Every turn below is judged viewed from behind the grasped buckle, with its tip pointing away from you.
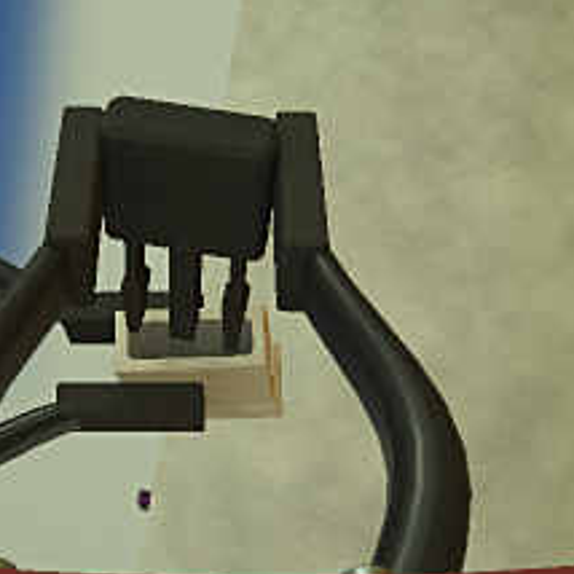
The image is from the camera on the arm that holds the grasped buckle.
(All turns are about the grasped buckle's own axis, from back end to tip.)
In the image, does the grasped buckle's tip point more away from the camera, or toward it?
away

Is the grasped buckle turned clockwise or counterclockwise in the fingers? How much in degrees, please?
11 deg clockwise
